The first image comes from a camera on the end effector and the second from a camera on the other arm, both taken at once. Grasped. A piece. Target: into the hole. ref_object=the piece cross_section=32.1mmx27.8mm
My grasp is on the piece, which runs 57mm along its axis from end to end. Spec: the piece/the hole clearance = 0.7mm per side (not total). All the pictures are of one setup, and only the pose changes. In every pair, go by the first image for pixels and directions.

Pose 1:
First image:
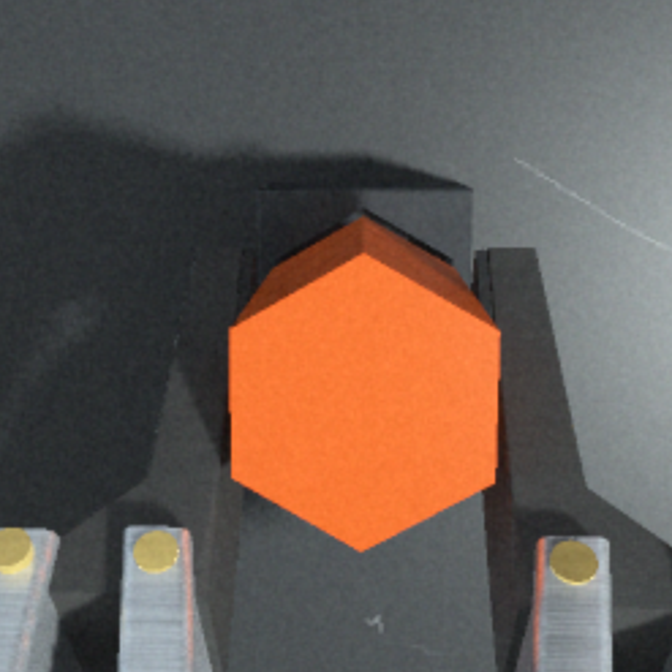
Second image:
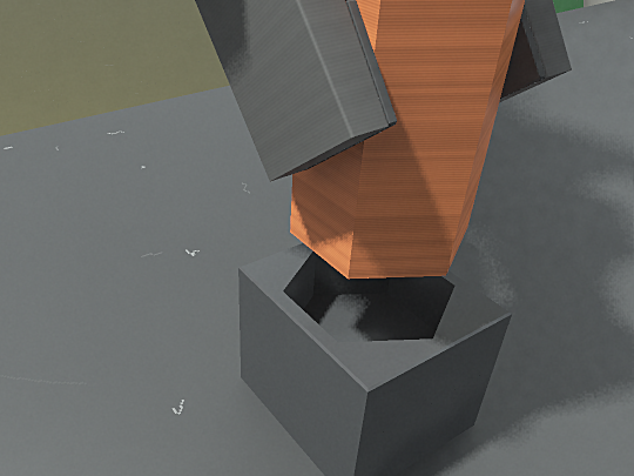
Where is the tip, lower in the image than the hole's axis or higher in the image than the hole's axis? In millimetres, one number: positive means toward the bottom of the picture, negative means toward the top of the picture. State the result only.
-0.3
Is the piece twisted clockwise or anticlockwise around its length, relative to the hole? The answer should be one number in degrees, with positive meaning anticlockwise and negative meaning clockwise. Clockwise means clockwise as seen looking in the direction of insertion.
0.0
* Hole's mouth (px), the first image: (363, 309)
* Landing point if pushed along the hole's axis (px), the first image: (363, 307)
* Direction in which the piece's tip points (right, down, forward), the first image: [0.10, -0.18, 0.98]

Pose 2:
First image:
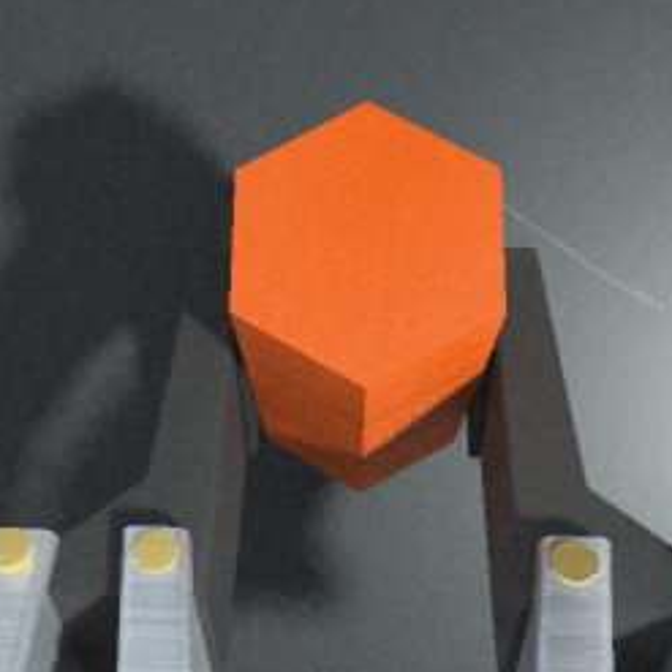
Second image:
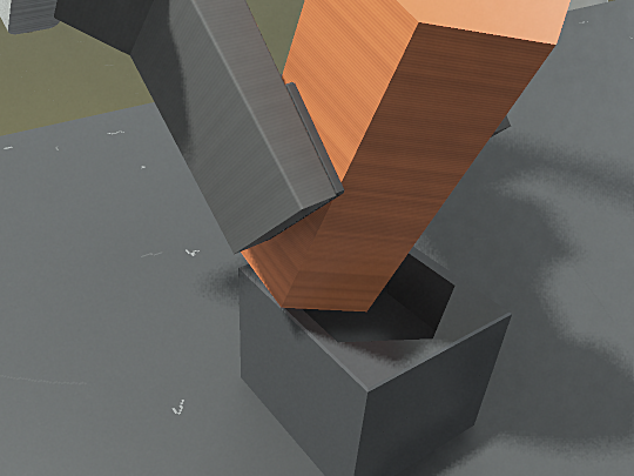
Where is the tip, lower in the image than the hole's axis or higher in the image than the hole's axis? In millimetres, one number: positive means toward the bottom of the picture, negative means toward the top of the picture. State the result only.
9.1
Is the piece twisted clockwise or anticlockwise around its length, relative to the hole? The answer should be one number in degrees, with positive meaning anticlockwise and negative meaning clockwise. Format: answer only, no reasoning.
3.1
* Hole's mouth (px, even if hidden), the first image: (319, 325)
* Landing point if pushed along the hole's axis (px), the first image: (360, 383)
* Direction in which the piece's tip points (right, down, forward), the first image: [0.08, 0.30, 0.95]

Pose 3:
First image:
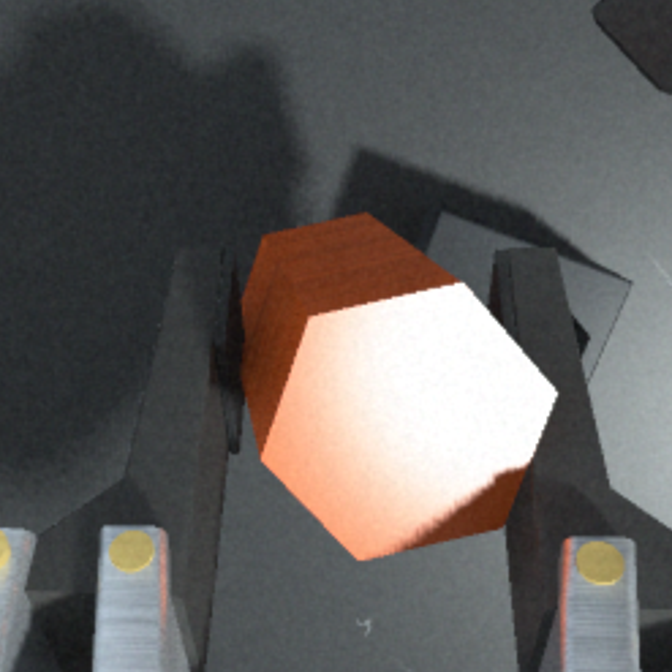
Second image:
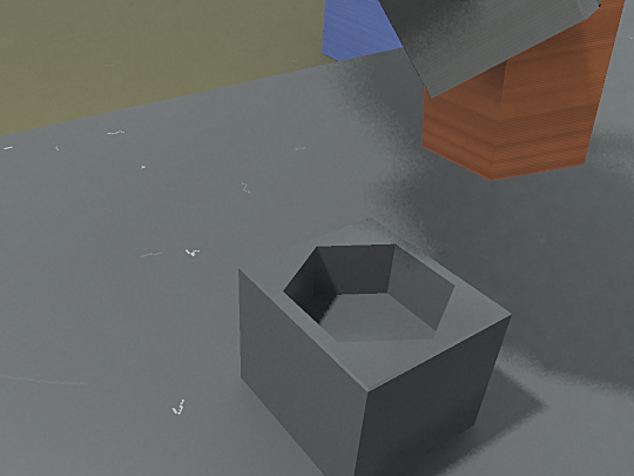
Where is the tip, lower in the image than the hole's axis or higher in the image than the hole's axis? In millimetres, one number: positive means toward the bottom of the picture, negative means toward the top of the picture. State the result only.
-10.6
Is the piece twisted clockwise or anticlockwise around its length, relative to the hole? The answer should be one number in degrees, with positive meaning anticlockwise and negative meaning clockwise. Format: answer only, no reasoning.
1.8
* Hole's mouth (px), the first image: (493, 351)
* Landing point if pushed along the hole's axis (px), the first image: (336, 289)
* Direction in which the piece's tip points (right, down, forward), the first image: [-0.08, -0.25, 0.97]
